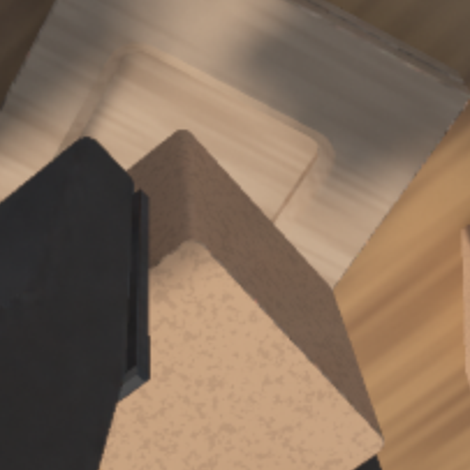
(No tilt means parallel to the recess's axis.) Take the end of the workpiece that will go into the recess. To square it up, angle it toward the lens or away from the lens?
Toward the lens

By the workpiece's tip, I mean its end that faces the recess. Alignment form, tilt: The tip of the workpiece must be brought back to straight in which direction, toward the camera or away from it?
The tip must be brought back 4.6° toward the camera.

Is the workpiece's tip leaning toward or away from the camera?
It's leaning away from the camera.

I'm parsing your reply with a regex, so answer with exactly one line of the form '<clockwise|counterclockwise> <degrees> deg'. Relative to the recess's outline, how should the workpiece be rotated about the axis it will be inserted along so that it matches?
counterclockwise 21.6 deg

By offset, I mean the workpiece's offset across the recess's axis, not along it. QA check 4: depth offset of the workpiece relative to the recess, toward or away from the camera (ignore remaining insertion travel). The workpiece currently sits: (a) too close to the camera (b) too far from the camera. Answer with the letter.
a

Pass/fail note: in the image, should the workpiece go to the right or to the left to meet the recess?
To the left

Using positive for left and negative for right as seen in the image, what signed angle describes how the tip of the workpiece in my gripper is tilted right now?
4.4°

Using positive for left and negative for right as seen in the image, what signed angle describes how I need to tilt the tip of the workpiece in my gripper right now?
-4.4°
